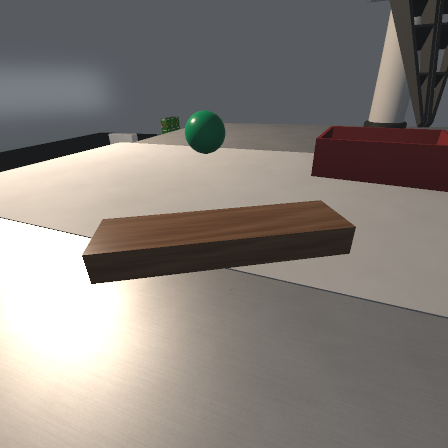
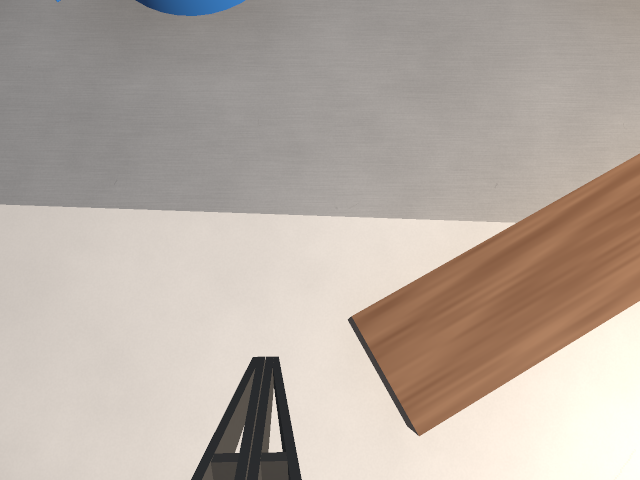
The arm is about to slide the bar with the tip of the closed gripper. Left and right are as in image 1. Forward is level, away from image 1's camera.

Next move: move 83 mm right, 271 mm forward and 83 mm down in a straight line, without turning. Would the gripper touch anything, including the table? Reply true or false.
true
